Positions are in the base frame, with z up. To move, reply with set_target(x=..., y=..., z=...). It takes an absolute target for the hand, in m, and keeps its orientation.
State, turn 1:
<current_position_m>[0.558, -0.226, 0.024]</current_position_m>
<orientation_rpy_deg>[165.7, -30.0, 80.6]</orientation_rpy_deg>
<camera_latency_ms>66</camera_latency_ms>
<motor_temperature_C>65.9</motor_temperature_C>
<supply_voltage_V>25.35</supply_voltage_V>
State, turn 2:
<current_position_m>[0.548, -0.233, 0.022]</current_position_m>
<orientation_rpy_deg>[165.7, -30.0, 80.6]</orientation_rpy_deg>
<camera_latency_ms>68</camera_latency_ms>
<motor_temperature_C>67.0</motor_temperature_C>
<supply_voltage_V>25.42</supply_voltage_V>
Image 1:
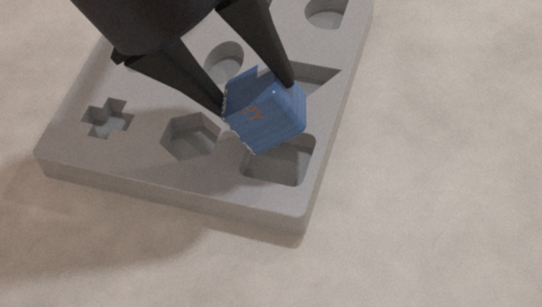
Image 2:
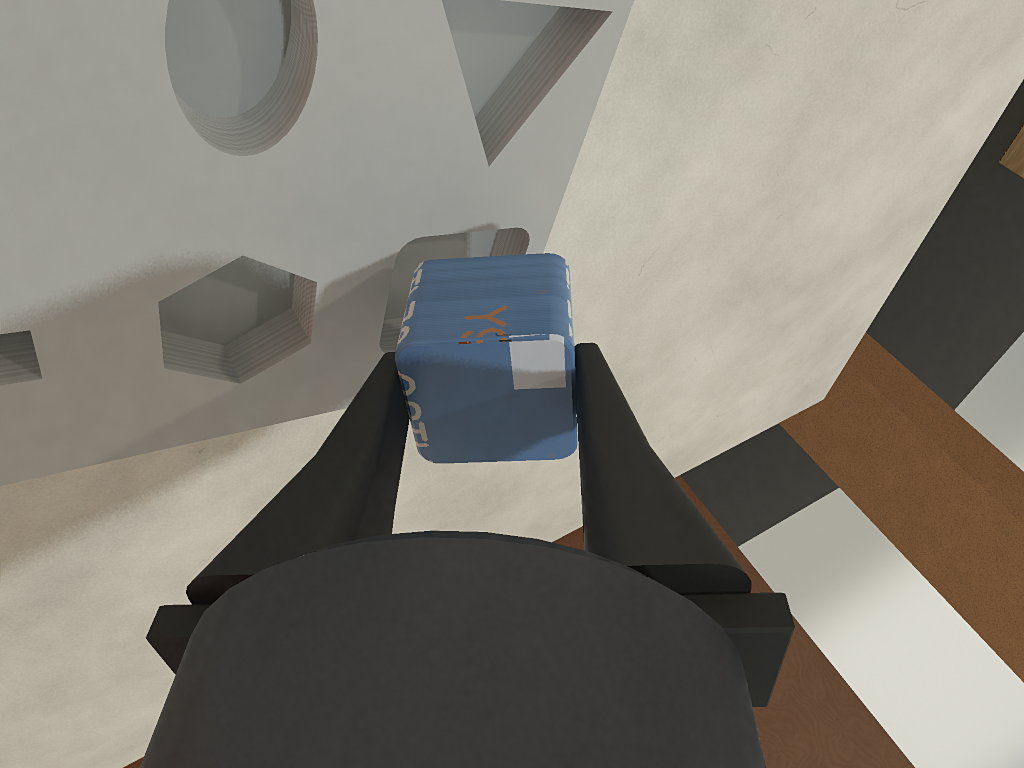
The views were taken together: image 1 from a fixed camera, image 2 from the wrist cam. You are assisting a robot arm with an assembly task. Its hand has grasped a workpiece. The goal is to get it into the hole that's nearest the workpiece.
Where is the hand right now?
[0.548, -0.233, 0.022]

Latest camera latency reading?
68 ms

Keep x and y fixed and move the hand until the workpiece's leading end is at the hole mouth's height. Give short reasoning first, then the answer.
Now at [0.548, -0.233, 0.022]
Move by [0.000, 0.000, -0.019]
x: 0.548 + 0.000 = 0.548
y: -0.233 + 0.000 = -0.233
z: 0.022 - 0.019 = 0.003
Answer: set_target(x=0.548, y=-0.233, z=0.003)
